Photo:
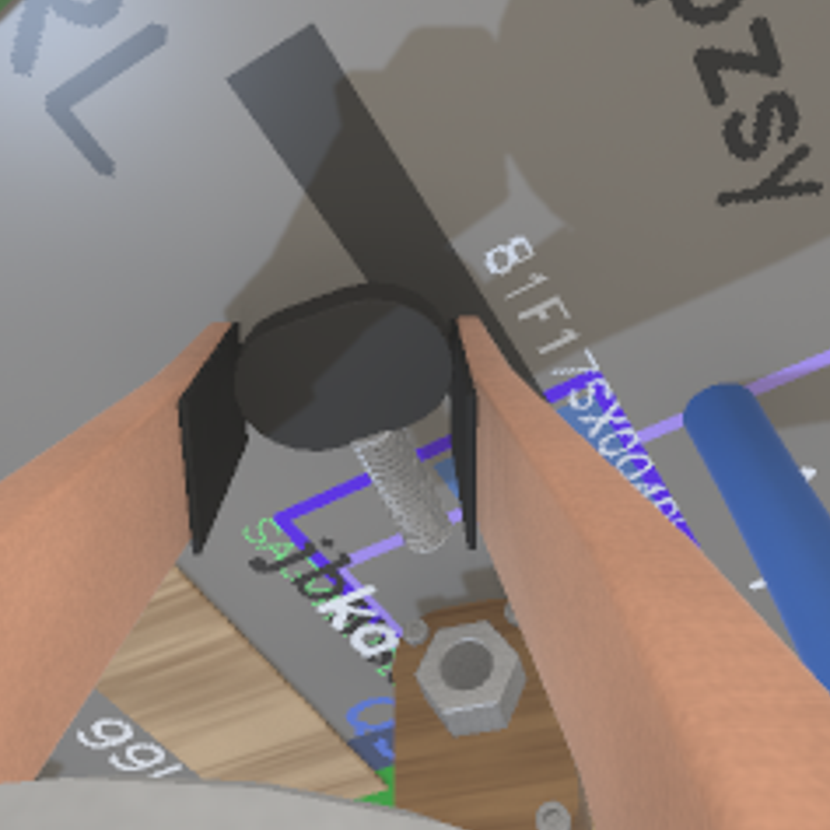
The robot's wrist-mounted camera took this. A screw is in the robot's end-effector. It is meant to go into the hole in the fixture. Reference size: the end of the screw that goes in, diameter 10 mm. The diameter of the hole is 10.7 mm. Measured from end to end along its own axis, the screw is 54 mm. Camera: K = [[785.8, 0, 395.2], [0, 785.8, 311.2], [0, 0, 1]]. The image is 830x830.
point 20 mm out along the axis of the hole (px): [441, 599]
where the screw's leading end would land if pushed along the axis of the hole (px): [460, 621]
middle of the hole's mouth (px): [465, 663]
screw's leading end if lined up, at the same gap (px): [432, 574]
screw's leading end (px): [428, 533]
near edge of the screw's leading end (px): [435, 550]
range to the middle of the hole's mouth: 17.3 cm
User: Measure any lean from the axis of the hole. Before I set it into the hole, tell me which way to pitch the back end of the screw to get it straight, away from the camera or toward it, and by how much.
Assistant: Toward the camera by 2°
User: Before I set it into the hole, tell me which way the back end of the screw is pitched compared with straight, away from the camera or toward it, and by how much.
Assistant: Away from the camera by 2°
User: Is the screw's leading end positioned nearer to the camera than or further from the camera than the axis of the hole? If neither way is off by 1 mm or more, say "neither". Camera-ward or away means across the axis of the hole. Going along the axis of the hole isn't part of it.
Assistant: further
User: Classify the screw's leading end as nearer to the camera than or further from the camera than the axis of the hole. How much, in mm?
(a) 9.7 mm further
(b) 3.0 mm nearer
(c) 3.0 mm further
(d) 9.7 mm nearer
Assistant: a
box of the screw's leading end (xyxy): [405, 514, 452, 553]
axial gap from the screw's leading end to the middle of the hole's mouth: 27.4 mm
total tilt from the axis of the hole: 6°
